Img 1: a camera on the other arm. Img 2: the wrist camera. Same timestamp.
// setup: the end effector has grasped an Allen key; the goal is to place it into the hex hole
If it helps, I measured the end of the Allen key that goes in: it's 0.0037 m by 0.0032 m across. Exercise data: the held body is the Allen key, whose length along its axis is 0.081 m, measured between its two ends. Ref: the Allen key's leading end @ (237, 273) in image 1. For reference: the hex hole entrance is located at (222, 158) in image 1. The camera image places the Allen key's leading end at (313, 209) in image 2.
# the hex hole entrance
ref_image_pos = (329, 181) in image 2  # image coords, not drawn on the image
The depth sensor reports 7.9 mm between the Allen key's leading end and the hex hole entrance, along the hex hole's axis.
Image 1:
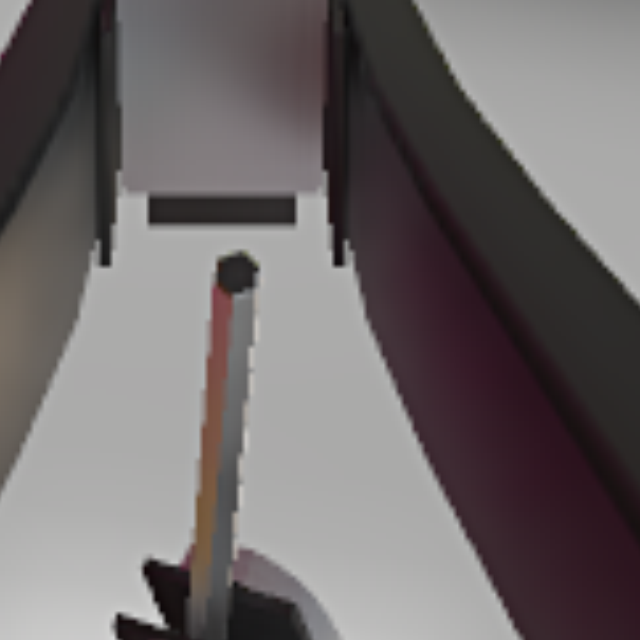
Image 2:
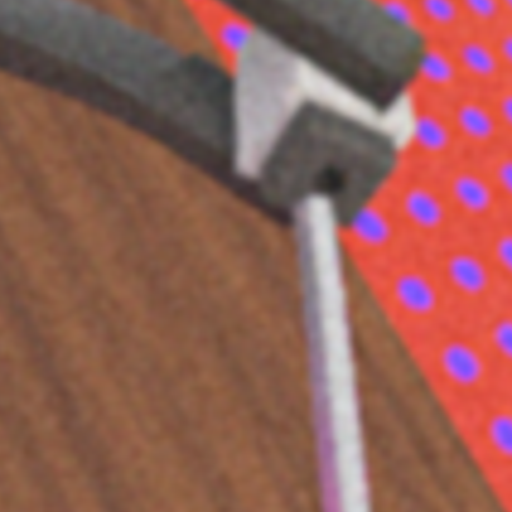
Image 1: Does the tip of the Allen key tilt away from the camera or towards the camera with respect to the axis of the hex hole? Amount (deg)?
3° towards
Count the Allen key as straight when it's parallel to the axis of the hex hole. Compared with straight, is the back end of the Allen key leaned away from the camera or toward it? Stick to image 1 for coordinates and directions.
Away from the camera
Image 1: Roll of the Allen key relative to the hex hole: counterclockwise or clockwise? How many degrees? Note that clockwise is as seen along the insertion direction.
11° counterclockwise
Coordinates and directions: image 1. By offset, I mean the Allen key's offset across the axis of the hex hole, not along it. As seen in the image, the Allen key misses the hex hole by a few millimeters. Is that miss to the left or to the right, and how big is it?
To the right, 1.1 mm
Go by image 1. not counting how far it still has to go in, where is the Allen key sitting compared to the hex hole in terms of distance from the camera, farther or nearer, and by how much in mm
nearer, 3.0 mm
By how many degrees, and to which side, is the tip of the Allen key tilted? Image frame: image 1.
3° to the right
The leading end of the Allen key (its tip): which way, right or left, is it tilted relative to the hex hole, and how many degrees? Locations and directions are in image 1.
Right, 3°
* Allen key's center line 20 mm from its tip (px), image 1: (224, 432)
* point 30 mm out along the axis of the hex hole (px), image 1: (222, 424)
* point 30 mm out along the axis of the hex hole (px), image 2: (351, 392)
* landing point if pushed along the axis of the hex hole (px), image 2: (308, 162)
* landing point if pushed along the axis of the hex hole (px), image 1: (238, 197)
